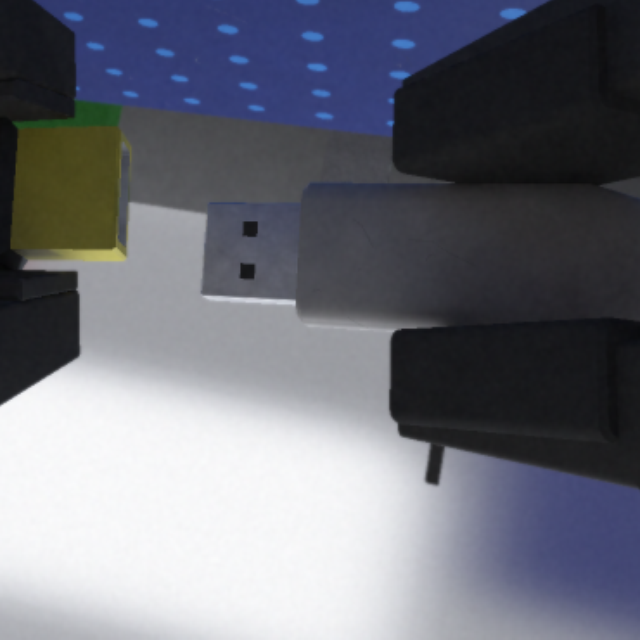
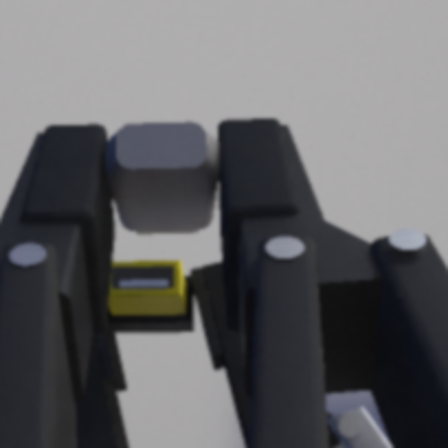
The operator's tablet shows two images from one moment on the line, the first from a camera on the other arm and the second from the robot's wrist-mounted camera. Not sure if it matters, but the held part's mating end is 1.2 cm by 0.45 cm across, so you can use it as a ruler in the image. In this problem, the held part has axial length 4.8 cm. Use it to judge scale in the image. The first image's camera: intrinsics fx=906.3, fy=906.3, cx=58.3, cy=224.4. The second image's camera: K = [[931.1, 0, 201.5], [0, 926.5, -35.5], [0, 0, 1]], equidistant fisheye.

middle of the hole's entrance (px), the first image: (124, 194)
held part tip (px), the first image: (208, 251)
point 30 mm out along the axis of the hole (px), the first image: (381, 193)
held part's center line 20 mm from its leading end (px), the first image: (373, 257)
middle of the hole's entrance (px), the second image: (143, 277)
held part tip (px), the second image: (167, 223)
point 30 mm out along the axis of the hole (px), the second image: (126, 221)
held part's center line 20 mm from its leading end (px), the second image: (165, 196)
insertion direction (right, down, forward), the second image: [0.04, 0.62, 0.78]
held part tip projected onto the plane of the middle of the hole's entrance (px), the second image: (170, 240)
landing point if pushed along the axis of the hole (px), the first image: (133, 250)
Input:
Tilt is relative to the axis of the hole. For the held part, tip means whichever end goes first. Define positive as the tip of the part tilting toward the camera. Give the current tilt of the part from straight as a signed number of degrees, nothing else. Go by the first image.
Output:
-9
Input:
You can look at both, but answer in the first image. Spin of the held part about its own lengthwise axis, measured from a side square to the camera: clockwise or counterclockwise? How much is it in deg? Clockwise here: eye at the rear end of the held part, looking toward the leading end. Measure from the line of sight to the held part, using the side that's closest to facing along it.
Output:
clockwise, 9 degrees
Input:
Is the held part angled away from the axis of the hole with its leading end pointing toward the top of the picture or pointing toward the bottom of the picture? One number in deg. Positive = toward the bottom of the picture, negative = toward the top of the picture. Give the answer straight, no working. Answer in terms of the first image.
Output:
-1
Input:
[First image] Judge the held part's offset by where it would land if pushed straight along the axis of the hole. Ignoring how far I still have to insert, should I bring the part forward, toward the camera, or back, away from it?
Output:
I should bring it forward.
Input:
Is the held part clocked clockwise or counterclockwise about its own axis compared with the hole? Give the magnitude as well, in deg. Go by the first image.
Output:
counterclockwise, 1 degree
